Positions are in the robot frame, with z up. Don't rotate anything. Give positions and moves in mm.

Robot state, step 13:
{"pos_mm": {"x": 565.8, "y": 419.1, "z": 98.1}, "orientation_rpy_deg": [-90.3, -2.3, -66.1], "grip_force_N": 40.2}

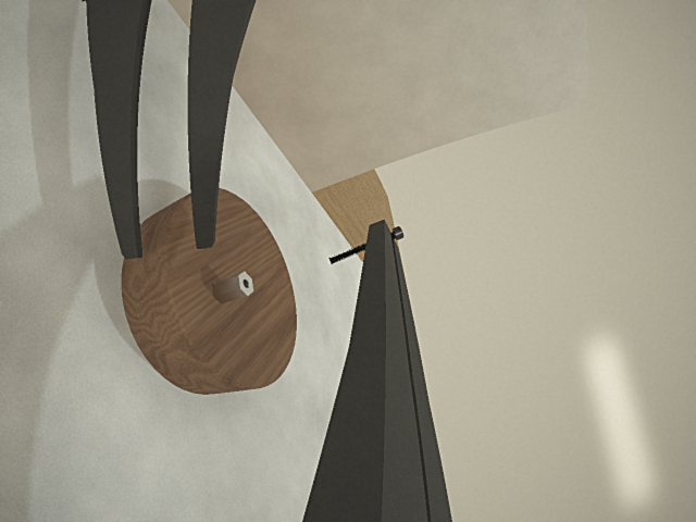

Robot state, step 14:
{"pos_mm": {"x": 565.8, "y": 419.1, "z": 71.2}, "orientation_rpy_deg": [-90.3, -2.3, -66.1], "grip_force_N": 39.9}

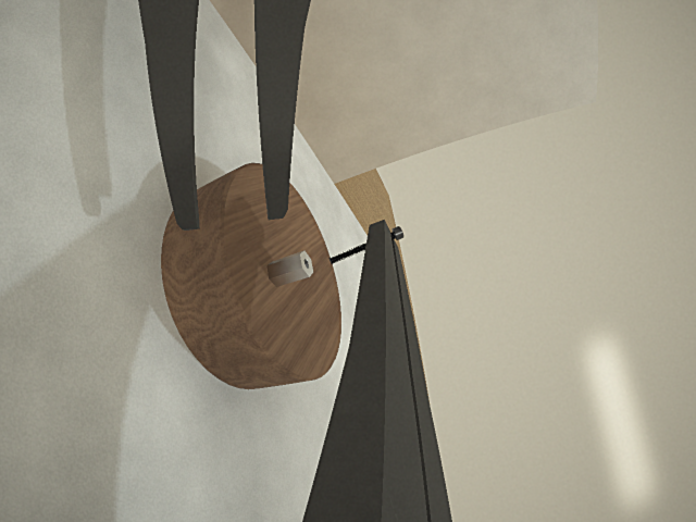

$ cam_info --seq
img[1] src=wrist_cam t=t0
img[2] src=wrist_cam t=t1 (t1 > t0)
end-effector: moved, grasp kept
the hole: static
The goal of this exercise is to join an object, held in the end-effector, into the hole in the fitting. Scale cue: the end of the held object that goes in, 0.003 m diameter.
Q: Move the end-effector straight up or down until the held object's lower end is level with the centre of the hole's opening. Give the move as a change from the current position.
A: {"x": 0.0, "y": 0.0, "z": -7.9}
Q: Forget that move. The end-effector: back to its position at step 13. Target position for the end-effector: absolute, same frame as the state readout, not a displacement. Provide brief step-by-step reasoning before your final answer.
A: Now at {"x": 565.8, "y": 419.1, "z": 71.2}
Move by {"x": 0.0, "y": 0.0, "z": 26.9}
x: 565.8 + 0.0 = 565.8
y: 419.1 + 0.0 = 419.1
z: 71.2 + 26.9 = 98.1
Answer: {"x": 565.8, "y": 419.1, "z": 98.1}
